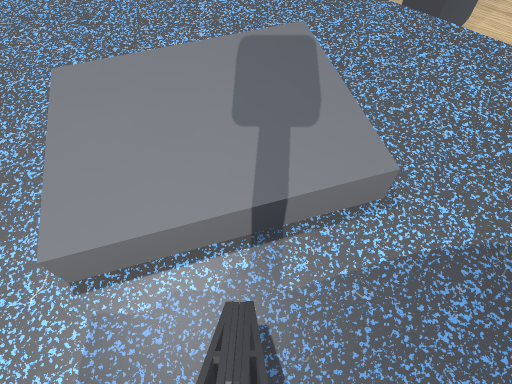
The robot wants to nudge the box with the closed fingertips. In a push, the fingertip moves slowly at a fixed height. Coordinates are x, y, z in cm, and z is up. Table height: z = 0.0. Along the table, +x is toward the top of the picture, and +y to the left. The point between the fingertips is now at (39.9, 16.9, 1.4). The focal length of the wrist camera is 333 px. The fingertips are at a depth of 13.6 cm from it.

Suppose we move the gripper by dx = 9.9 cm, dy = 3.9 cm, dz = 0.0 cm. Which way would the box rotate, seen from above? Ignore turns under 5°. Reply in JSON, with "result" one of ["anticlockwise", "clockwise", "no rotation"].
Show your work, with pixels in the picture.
The push goes from (240, 317) to (176, 136).
In the picture, it goes mostly up.
The center of mass is at (206, 129).
The push's line passes left of the center of mass.
Pushing up, left of the center of mass, turns it clockwise.
Answer: {"result": "clockwise"}
